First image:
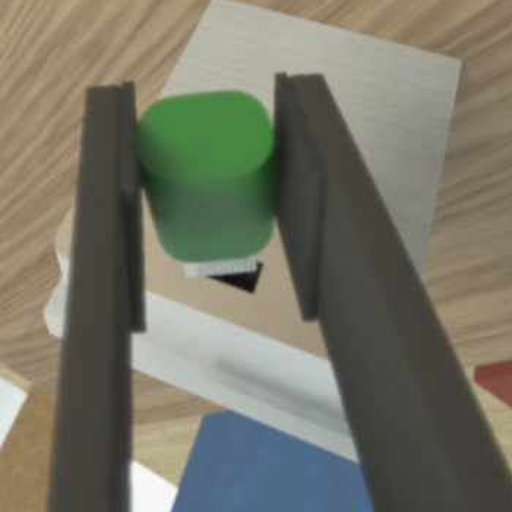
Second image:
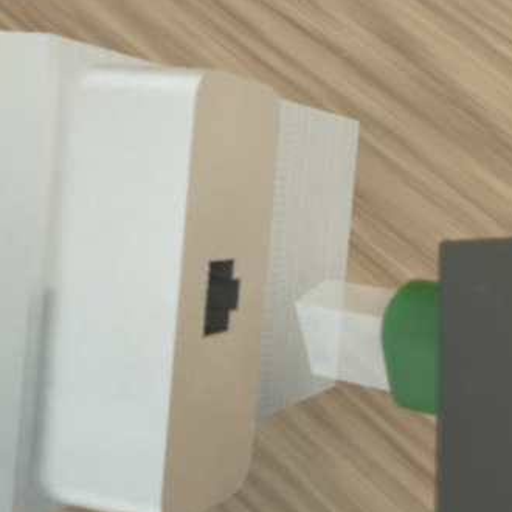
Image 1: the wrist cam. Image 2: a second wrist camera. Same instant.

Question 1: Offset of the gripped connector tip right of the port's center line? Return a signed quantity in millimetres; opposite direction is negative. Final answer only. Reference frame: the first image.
-2.2

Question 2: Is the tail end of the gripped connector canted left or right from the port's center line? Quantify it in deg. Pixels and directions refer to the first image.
Left, 3°

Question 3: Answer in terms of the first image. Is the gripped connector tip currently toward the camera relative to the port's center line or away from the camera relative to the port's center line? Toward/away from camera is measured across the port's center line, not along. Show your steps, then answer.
The first image: tip at (218, 254), port at (229, 268)
The second image: tip at (317, 326), port at (218, 297)
Let g be the gap along the axis, d the offset away from the first image's camera, and s the offset to the right in the first image
s ≈ -2.2 mm
In the first image it looks 1.9 mm out along the axis: 0.46 g + 0.89 d + 0.01 s = 1.9
In the second image it looks 13.6 mm out along the axis: 0.84 g + 0.49 d + 0.24 s = 13.6
Solving: g = 22.3 mm, d = -9.4 mm
So: Toward

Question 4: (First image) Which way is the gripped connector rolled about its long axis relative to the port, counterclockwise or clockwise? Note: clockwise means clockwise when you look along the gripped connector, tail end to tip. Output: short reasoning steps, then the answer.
Across its tip, its midline runs from (183, 258) to (253, 251)
Matched to the port, that would run from (186, 242) to (252, 266)
So it's rolled about 26° counterclockwise
So: Counterclockwise

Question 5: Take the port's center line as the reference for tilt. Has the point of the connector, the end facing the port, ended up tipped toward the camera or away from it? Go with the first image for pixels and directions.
Away from it

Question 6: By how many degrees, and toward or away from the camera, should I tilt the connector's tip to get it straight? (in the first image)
10 degrees, toward the camera.

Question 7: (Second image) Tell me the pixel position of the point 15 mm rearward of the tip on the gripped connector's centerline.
(408, 343)

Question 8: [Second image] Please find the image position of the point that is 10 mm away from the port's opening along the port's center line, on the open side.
(274, 305)

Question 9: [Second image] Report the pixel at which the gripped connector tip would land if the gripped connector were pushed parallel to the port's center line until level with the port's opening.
(180, 306)

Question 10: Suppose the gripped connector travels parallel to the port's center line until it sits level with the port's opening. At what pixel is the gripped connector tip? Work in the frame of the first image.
(215, 313)

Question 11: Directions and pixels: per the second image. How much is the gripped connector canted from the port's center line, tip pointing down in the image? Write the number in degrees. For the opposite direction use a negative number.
-2
